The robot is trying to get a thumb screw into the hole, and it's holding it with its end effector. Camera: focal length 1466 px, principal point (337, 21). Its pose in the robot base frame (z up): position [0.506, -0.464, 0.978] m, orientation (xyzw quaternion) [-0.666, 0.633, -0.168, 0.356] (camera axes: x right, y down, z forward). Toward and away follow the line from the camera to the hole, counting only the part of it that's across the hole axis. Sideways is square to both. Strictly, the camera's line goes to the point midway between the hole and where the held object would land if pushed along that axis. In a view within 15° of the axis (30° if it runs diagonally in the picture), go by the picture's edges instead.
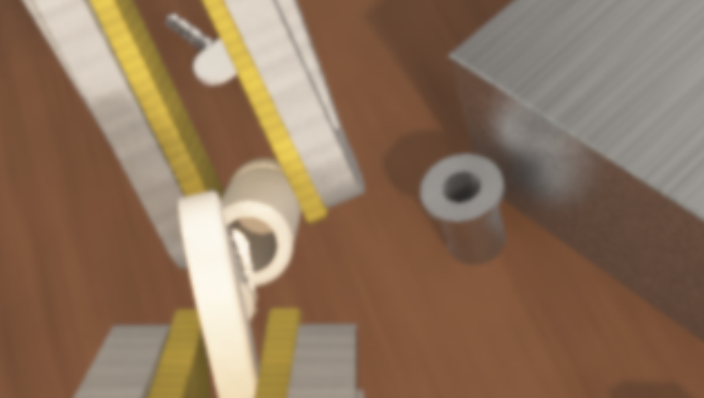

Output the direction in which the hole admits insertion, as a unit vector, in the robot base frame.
[0.75, 0.23, -0.62]
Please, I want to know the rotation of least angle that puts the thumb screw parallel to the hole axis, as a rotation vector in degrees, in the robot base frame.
[-4, -3, -6]
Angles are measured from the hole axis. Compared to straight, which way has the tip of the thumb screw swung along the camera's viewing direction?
Away from the camera
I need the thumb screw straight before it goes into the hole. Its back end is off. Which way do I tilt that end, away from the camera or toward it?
Away from the camera.
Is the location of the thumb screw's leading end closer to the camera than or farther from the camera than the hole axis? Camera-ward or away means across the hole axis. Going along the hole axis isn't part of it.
farther
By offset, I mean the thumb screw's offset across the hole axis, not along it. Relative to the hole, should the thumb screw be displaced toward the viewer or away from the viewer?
Toward the viewer
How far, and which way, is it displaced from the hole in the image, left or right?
2.1 mm left
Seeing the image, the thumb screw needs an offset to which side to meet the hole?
The right
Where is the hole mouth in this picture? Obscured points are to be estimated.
(248, 245)
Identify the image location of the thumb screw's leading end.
(224, 251)
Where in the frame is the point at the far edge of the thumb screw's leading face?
(215, 274)
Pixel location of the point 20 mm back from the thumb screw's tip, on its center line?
(226, 296)
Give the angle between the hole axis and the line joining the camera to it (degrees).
16
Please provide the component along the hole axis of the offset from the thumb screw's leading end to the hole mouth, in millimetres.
1.1
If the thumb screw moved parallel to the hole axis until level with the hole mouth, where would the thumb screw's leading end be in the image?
(225, 248)
